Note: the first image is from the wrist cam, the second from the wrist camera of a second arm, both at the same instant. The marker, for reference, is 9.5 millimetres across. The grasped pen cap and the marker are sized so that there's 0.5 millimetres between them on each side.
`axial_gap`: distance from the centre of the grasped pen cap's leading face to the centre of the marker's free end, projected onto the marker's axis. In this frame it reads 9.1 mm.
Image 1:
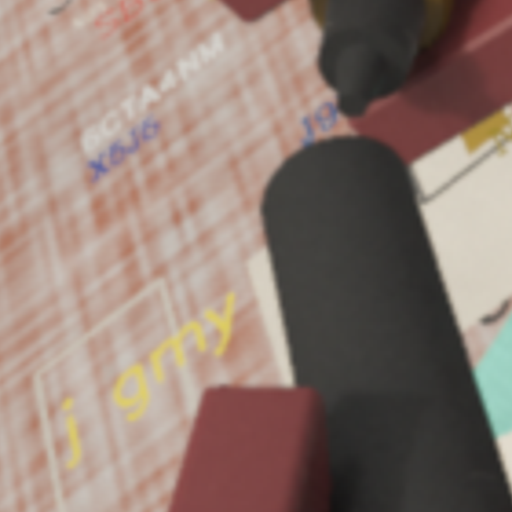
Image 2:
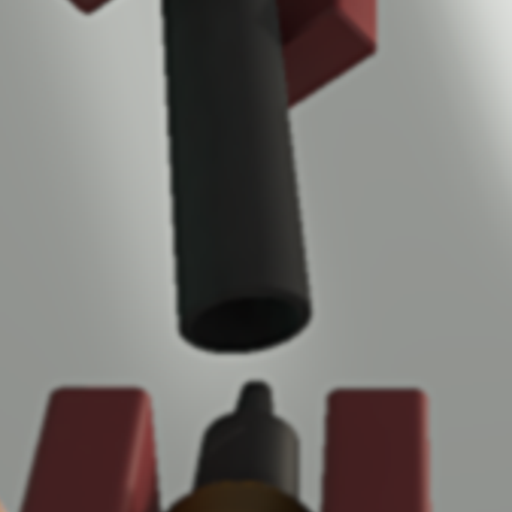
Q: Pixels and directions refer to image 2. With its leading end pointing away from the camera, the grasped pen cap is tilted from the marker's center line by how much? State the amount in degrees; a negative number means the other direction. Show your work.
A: Leading end at (245, 323)
30 mm back along its center line: (223, 65)
If it were straight, that would be at (269, 122)
The difference has a component of 62.9 px towards the camera
At about 7.29 px/mm, that's 62.9 / 7.29 = 8.6 mm
Its rear end leans asin(8.6 / 30) = 17° that way, so its leading end points away from the camera
Answer: 17
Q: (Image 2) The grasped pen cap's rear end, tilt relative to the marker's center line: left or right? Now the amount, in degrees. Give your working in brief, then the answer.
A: Leading end at (245, 323)
30 mm back along its center line: (223, 65)
If it were straight, that would be at (269, 122)
The difference has a component of 50.5 px left
At about 9.02 px/mm, that's 50.5 / 9.02 = 5.6 mm
Its rear end leans asin(5.6 / 30) = 11° that way, so its leading end points right
Answer: left, 11°
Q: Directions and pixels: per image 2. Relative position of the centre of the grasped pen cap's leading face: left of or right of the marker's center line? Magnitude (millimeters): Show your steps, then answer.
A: Leading end at (245, 323), marker at (256, 391)
Gap along the axis ≈ 9.1 mm
Pushed straight on, it lands at (236, 400)
Its miss has a component of 18.5 px left
Scale that way ≈ 11.18 px/mm
Offset = 18.5 / 11.18 = 1.7 mm
Answer: left, 1.7 mm
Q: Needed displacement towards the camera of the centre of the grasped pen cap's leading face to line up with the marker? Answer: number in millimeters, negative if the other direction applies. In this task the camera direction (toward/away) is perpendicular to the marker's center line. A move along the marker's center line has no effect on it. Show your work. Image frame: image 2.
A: Image 2: leading end at (245, 323), marker at (256, 391)
Image 1: leading end at (336, 197), marker at (351, 106)
Let g be the gap along the axis, d the offset away from image 2's camera, and s the offset to the right in image 2
s ≈ -1.7 mm
In image 2 it looks 5.8 mm out along the axis: 0.74 g - 0.67 d - 0.01 s = 5.8
In image 1 it looks 7.5 mm out along the axis: 0.65 g + 0.66 d - 0.38 s = 7.5
Solving: g = 9.1 mm, d = 1.4 mm
Answer: 1.4
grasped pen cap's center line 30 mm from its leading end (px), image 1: (405, 458)
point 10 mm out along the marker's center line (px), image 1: (331, 184)
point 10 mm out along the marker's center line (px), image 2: (265, 307)
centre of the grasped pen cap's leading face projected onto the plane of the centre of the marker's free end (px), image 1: (354, 126)
